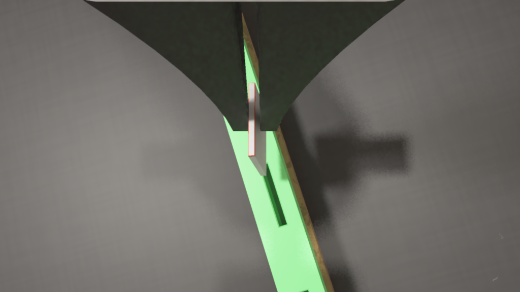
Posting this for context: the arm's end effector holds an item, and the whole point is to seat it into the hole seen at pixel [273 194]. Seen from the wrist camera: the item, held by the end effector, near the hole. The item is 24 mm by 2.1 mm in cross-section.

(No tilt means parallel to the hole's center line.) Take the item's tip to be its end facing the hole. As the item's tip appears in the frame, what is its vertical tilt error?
Tip tilted down

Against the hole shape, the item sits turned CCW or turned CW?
CW

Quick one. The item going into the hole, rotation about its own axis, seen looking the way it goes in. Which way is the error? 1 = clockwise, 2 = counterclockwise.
1

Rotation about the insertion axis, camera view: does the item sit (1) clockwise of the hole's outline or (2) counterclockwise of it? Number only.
1

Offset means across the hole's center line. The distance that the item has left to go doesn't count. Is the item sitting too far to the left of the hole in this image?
Yes

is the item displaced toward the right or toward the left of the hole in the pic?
toward the left

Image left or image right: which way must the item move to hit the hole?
Image right

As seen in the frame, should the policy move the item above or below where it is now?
Below
